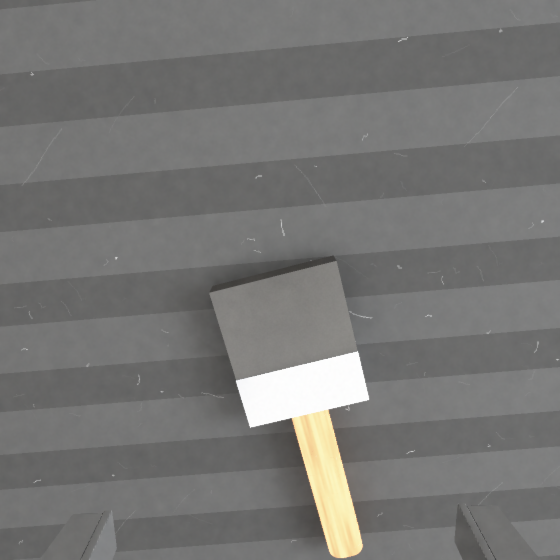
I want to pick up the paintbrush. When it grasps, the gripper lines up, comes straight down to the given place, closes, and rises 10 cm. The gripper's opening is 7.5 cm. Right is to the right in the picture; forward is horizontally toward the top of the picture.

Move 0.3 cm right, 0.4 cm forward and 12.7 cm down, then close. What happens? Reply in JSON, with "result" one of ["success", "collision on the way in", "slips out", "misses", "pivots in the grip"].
{"result": "success"}
